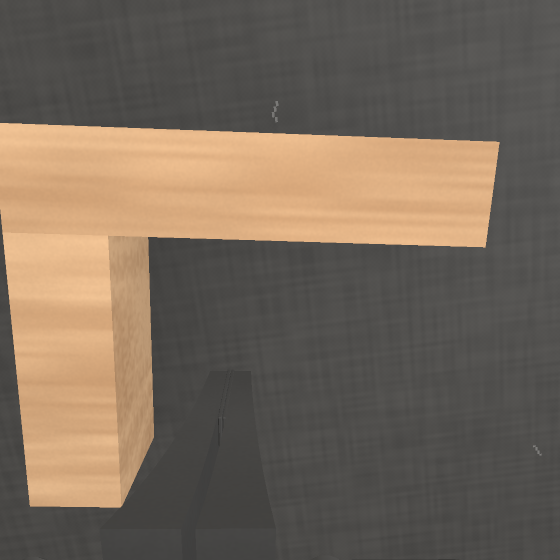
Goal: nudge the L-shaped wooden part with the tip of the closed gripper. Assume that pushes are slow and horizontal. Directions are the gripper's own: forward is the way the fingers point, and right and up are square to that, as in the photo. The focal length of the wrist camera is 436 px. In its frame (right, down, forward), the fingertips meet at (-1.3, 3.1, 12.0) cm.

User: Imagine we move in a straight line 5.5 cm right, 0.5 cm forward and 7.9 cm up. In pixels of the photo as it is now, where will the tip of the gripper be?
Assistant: (459, 90)

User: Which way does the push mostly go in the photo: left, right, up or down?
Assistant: up

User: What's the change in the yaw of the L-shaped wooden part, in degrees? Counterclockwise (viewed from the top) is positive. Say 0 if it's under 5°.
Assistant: 26
